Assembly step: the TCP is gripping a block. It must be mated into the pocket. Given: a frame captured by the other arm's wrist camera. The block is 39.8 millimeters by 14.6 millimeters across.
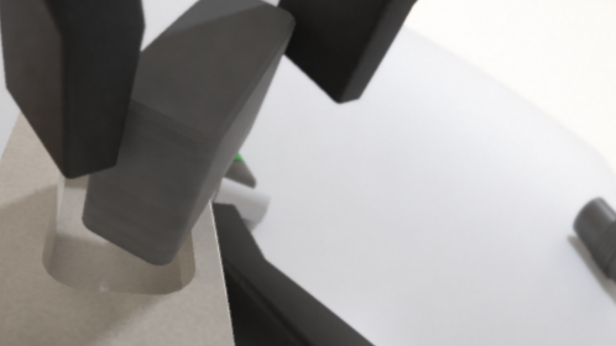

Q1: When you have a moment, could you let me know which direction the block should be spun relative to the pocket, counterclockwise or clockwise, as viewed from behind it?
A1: Counterclockwise
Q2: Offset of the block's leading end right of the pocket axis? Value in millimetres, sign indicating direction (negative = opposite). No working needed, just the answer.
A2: 8
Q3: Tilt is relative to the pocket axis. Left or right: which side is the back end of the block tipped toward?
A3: Right
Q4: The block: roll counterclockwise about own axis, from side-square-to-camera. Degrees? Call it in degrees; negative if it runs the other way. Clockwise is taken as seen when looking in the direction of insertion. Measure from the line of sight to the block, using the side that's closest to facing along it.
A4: -11
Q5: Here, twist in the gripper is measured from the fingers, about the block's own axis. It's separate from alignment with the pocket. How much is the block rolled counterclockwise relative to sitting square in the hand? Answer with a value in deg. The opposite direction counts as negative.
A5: 31
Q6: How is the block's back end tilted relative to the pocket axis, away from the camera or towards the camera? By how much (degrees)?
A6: 13 degrees towards
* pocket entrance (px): (121, 192)
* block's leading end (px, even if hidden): (176, 169)
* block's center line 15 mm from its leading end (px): (200, 97)
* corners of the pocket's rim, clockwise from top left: (69, 122), (177, 131), (199, 298), (36, 285)
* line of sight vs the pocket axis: 56 degrees
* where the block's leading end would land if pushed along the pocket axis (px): (172, 197)
